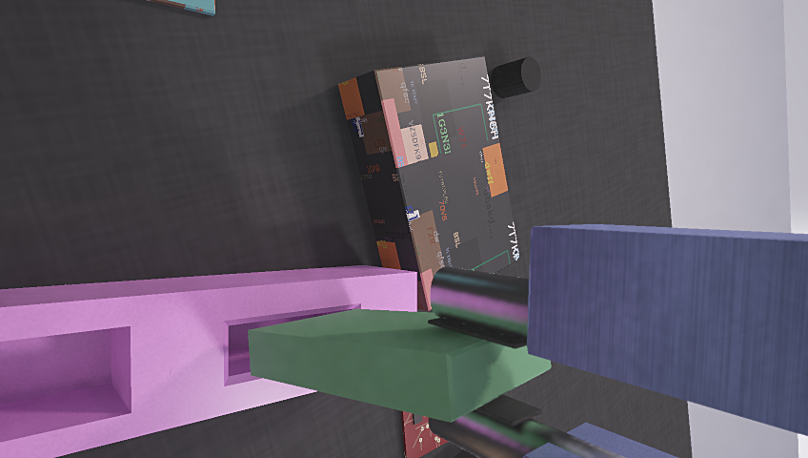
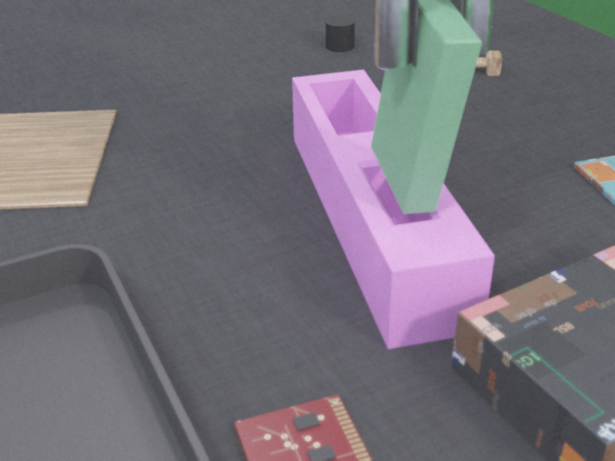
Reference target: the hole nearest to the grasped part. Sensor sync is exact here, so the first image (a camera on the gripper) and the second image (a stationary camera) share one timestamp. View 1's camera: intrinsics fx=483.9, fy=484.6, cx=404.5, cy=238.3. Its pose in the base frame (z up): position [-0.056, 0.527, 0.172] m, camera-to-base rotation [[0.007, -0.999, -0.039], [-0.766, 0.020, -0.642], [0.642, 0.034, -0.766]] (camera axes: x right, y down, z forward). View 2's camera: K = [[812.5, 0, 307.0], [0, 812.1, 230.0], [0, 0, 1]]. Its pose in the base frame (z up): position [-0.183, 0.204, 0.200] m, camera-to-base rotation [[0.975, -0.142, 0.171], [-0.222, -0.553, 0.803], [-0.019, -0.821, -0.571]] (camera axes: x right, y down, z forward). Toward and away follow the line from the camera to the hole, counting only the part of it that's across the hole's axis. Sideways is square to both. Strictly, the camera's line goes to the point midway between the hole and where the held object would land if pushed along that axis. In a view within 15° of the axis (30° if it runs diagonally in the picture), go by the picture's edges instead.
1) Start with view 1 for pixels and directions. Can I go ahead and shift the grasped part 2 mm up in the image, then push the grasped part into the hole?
No. That move goes the wrong way. Swing the grasped part's rear end 9 deg down in the image and 5 deg towards the camera, pivoting on its leading end. Move the grasped part 2 mm down in the image. Then slide it straight in.
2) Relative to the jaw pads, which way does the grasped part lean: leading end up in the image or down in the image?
down
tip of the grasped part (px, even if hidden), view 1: (308, 338)
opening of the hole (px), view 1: (299, 340)
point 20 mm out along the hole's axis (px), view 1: (332, 354)
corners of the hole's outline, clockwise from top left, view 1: (230, 326), (356, 309), (356, 352), (230, 378)
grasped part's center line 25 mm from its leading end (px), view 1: (363, 345)
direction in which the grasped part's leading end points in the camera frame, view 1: [-0.74, 0.06, 0.66]
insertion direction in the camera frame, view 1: [-0.64, -0.03, 0.77]
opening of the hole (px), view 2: (396, 188)
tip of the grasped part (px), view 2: (401, 178)
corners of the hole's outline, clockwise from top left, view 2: (362, 163), (397, 158), (434, 216), (395, 222)
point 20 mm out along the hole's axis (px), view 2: (398, 142)
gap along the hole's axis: 4 mm
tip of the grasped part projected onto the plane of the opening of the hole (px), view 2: (400, 188)
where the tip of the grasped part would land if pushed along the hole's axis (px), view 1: (301, 335)
